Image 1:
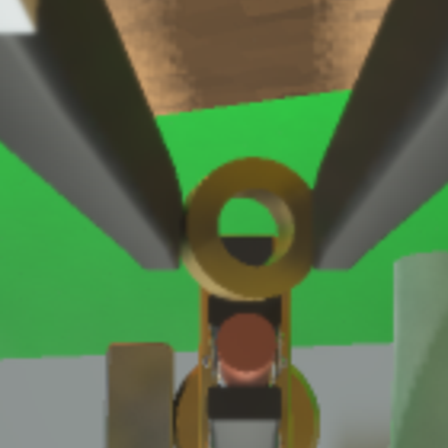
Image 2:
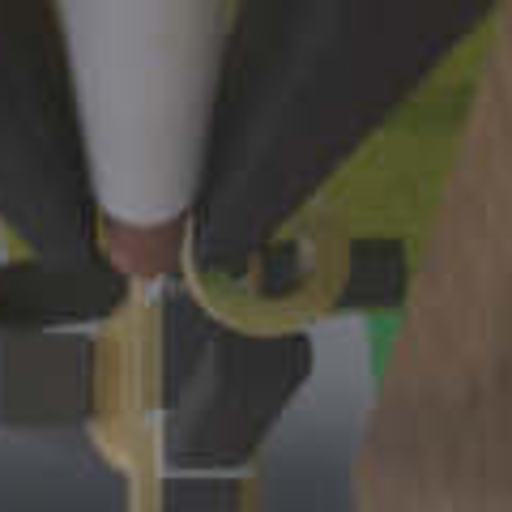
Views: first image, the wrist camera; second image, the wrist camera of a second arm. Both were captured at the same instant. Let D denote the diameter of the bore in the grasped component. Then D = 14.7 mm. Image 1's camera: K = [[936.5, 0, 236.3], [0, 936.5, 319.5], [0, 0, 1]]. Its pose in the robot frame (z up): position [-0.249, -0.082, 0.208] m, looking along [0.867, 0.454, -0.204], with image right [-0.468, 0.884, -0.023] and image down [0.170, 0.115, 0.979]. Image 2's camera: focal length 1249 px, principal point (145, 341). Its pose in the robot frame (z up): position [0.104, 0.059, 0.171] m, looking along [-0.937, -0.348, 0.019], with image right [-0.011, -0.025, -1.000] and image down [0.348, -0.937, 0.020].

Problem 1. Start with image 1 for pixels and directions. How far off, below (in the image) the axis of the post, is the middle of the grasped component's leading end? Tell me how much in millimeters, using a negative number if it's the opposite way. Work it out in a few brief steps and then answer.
Leading end at (242, 234), post at (246, 342)
Gap along the axis ≈ 6.3 mm
Pushed straight on, it lands at (242, 242)
Its miss has a component of 99.5 px toward the top of the picture
Scale that way ≈ 4.83 px/mm
Offset = 99.5 / 4.83 = 20.6 mm
Final answer: -20.6

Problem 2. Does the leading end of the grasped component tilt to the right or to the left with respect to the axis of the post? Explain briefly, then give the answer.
Leading end at (242, 234)
10 mm back along its center line: (256, 227)
If it were straight, that would be at (242, 219)
The difference has a component of 14.2 px to the right
At about 5.33 px/mm, that's 14.2 / 5.33 = 2.7 mm
Its rear end leans asin(2.7 / 10) = 16° that way, so its leading end points to the left
Final answer: Left

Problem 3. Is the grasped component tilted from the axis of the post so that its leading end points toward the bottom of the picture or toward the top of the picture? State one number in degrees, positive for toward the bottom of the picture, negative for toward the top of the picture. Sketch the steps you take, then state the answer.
Leading end at (242, 234)
10 mm back along its center line: (256, 227)
If it were straight, that would be at (242, 219)
The difference has a component of 7.3 px toward the bottom of the picture
At about 5.14 px/mm, that's 7.3 / 5.14 = 1.4 mm
Its rear end leans asin(1.4 / 10) = 8° that way, so its leading end points toward the top of the picture
Final answer: -8
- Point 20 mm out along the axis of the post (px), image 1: (246, 324)
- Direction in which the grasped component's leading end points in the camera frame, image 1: [-0.26, 0.04, 0.97]
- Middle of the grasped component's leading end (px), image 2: (272, 255)
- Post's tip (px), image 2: (145, 241)
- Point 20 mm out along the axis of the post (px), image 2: (145, 266)
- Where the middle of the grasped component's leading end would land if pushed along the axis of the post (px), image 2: (276, 247)
